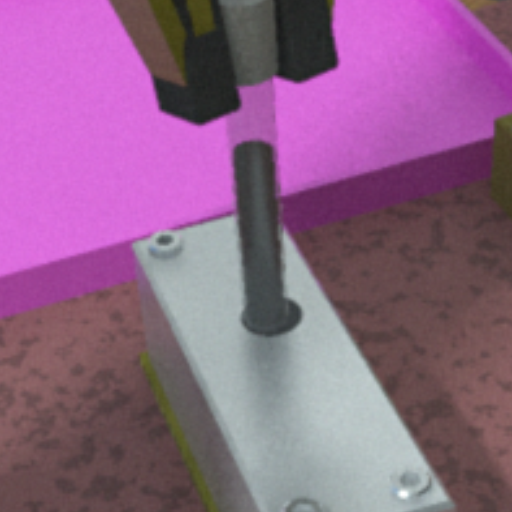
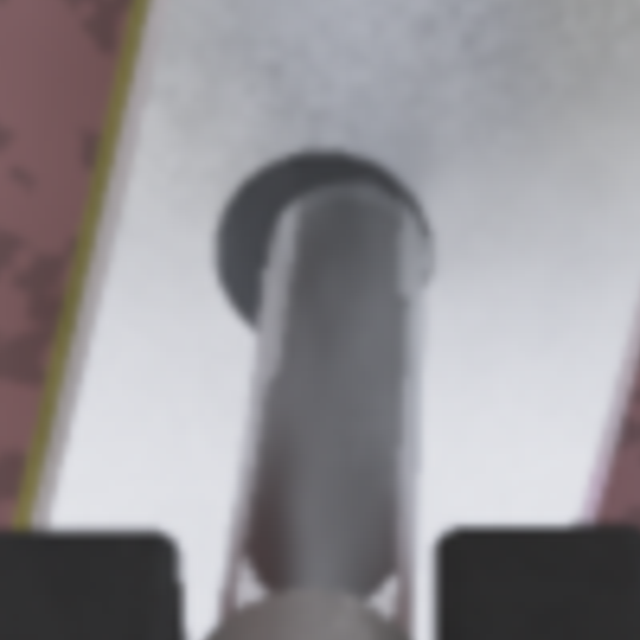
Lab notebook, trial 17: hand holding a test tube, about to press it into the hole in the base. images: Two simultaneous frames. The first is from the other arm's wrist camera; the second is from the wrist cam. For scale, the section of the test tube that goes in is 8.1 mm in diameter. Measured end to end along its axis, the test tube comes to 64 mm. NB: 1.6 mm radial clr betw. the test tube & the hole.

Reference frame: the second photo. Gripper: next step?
Shift the test tube 1.3 mm left. Then guide it straight in.
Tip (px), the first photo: (266, 318)
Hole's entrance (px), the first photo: (271, 315)
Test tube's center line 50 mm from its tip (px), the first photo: (246, 70)
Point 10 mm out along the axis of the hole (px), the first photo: (268, 271)
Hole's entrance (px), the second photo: (323, 253)
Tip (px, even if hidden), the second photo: (349, 250)
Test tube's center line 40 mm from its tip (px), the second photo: (318, 588)
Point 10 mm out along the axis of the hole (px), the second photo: (315, 325)
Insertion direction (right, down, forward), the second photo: [-0.01, -0.28, 0.96]
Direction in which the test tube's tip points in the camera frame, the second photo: [-0.01, -0.28, 0.96]
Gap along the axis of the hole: 0.2 mm
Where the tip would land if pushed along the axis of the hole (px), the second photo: (349, 249)
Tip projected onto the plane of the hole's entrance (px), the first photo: (266, 319)
